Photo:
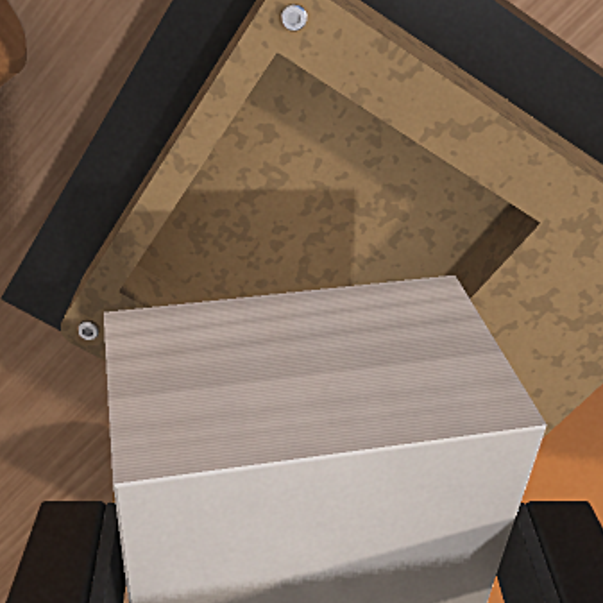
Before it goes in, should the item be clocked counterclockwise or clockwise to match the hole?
clockwise
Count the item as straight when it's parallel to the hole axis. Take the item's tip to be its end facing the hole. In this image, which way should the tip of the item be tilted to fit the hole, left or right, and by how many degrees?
Right, 13.7 degrees
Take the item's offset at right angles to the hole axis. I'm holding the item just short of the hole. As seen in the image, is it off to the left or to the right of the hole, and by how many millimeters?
To the left, 7.1 mm
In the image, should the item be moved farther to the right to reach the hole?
Yes
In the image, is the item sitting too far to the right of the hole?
No
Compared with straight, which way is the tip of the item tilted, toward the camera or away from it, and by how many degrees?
Toward the camera, 8.6°
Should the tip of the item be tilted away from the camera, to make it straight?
Yes
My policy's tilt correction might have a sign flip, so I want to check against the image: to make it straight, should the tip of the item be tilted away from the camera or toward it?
The tip should be tilted away from the camera.
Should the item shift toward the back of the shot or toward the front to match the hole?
Toward the front
